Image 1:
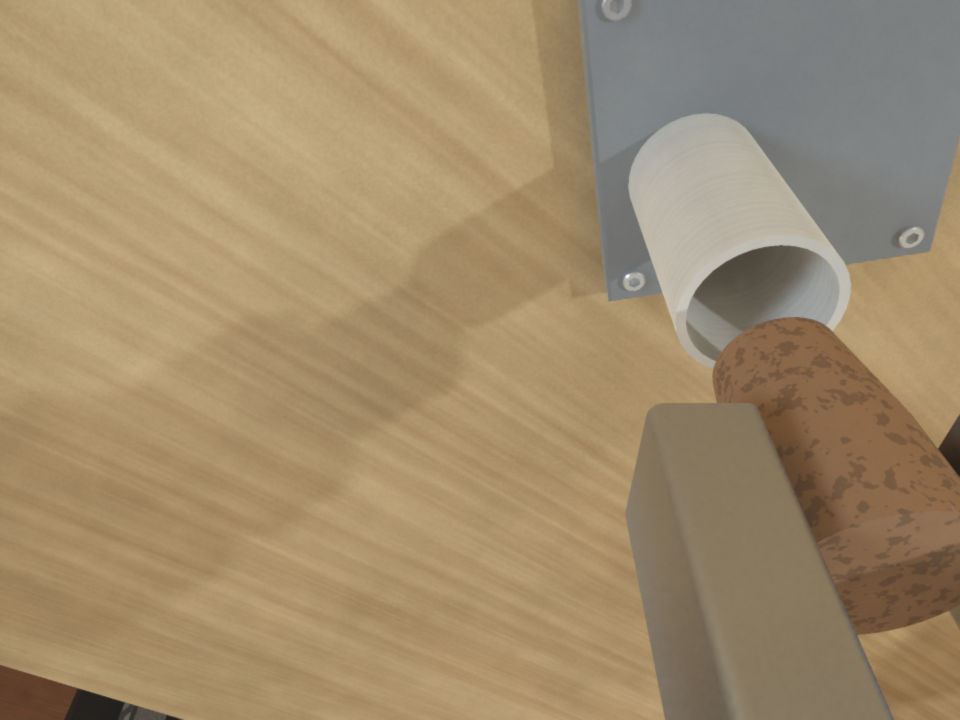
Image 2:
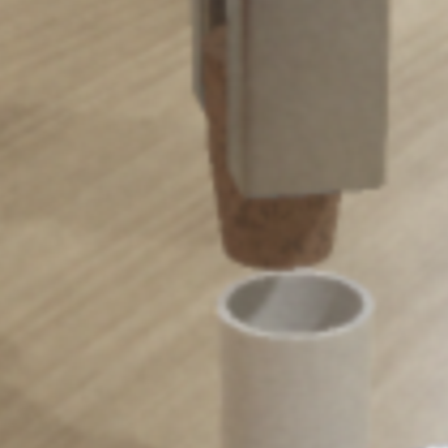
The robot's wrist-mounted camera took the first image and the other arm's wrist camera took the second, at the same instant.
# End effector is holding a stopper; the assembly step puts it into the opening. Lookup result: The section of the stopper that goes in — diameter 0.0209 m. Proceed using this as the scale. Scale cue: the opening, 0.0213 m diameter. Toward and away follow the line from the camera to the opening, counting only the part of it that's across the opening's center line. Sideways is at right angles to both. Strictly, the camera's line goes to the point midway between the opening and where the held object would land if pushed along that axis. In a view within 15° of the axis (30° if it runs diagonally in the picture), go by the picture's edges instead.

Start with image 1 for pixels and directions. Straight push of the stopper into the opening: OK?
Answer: Not yet. Move the stopper 2 mm right and 2 mm toward the camera. Then slide it straight in.
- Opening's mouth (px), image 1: (761, 309)
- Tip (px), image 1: (775, 366)
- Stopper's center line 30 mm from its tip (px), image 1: (873, 556)
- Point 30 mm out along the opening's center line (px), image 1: (843, 469)
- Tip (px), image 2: (278, 246)
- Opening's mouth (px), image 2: (295, 302)
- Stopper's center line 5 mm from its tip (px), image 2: (278, 216)
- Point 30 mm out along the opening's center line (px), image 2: (295, 119)
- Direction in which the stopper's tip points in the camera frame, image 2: [0.00, 0.84, 0.55]
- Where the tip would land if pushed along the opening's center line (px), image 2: (278, 303)
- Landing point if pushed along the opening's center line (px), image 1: (754, 323)
